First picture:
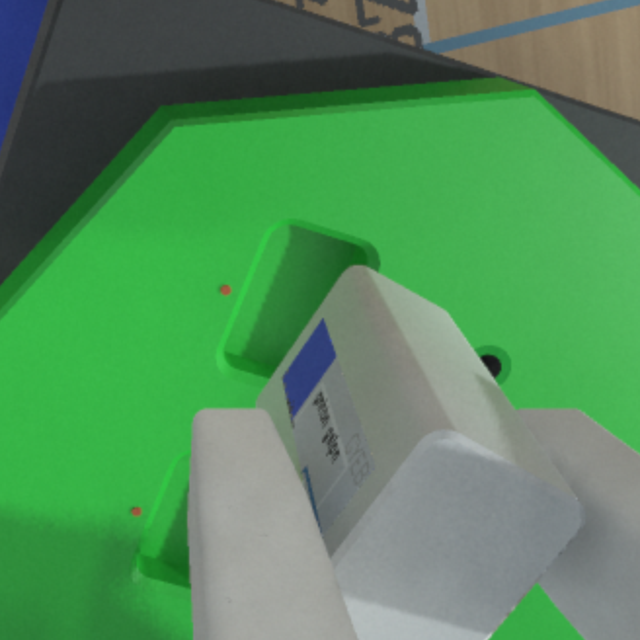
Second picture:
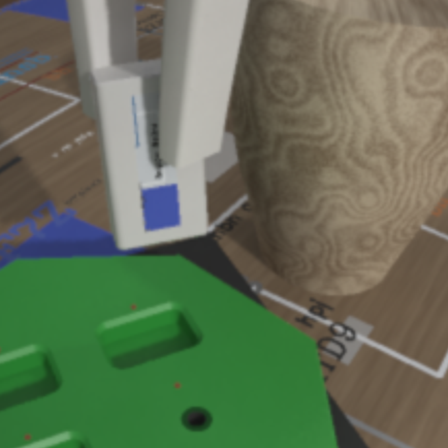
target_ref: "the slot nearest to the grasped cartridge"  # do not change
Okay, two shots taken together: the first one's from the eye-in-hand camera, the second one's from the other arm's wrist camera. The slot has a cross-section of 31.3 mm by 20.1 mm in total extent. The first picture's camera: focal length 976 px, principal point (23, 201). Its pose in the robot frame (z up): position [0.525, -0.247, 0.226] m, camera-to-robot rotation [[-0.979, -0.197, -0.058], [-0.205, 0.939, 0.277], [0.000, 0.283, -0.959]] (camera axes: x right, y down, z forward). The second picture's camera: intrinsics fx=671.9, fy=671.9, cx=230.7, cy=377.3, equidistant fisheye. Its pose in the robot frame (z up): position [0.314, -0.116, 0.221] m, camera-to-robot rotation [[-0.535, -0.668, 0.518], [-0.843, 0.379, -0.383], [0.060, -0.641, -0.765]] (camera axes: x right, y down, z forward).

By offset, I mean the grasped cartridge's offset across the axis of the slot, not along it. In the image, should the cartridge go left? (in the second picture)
Yes

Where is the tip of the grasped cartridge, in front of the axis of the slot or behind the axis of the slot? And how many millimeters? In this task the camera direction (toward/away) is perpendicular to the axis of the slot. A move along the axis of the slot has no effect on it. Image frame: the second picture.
7.5 mm behind

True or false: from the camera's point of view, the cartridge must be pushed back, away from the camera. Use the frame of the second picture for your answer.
False

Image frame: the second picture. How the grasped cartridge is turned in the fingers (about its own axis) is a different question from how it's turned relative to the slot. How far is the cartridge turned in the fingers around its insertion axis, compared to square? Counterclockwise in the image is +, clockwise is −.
-28°

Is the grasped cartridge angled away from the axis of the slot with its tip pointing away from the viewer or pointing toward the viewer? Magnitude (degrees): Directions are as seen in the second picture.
9 degrees toward

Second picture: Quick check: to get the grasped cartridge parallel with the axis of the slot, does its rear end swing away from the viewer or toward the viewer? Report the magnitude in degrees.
9 degrees toward

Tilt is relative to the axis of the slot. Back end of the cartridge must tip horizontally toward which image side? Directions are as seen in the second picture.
Right

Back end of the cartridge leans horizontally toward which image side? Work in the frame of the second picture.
Left

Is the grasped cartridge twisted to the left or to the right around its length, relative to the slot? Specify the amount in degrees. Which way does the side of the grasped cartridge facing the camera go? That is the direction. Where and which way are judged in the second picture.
10 degrees left

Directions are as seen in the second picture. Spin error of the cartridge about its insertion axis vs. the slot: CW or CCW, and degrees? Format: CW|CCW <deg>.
CW 10
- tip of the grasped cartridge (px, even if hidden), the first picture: (349, 363)
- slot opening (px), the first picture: (296, 311)
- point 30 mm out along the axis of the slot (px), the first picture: (346, 383)
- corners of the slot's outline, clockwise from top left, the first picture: (278, 222), (377, 252), (314, 395), (218, 367)
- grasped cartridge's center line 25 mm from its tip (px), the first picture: (380, 443)
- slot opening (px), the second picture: (148, 334)
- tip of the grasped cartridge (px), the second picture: (158, 230)
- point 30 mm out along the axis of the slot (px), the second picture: (145, 268)
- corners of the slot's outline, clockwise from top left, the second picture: (96, 328), (178, 303), (201, 340), (116, 368)
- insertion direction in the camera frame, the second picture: [-0.06, 0.64, 0.77]
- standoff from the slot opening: 39.4 mm
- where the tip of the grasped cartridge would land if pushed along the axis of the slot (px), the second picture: (160, 318)
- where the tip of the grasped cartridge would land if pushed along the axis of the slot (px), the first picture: (283, 271)
